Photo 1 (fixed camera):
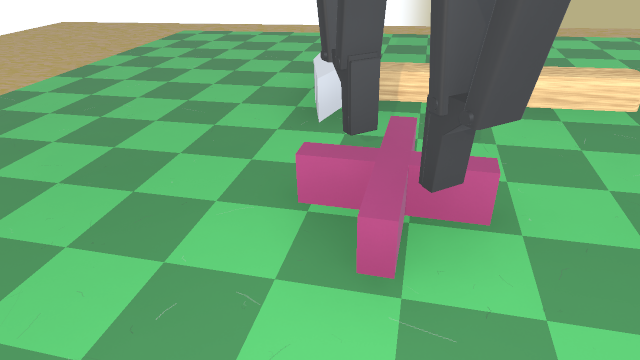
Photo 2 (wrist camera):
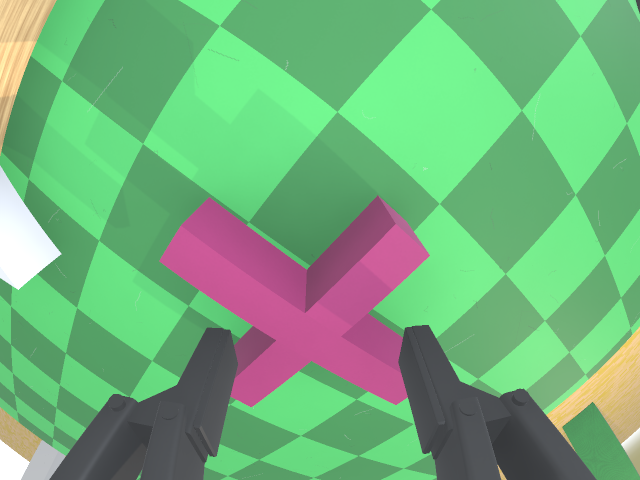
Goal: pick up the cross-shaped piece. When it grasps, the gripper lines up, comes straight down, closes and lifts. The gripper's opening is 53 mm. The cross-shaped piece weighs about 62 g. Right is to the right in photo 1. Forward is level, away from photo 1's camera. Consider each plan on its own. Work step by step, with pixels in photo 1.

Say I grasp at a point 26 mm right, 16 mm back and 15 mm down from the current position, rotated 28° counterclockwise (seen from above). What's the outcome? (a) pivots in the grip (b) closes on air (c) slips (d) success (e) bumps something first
Open fingertips: (402, 182) and (524, 219)
Their height above the table: 14 mm
Way in: a finger hits the cross-shaped piece at (393, 164).
Answer: e

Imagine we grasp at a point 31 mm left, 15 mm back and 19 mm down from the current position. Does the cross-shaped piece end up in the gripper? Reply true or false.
Open fingertips: (302, 183) and (357, 243)
Their height above the table: 10 mm
Way in: a finger hits the cross-shaped piece at (295, 154).
Answer: false

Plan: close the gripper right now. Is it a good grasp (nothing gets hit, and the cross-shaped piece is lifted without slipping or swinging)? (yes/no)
Open fingertips: (364, 133) and (434, 178)
Their height above the table: 29 mm
Way in: clear.
Between the pads: nothing. They close 3 mm short of it.
Answer: no

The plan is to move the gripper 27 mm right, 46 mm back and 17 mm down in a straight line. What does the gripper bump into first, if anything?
Path of the gripper's tip: (395, 153) to (484, 247)
Height above the table: 29 mm to 12 mm
After 10 mm, a finger hits the cross-shaped piece at (362, 148).
Answer: The cross-shaped piece

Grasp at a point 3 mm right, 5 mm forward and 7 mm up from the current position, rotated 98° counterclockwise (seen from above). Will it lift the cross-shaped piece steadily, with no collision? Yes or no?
Open fingertips: (355, 150) and (443, 121)
Their height above the table: 36 mm
Way in: clear.
Between the pads: nothing. They close 10 mm short of it.
Answer: No
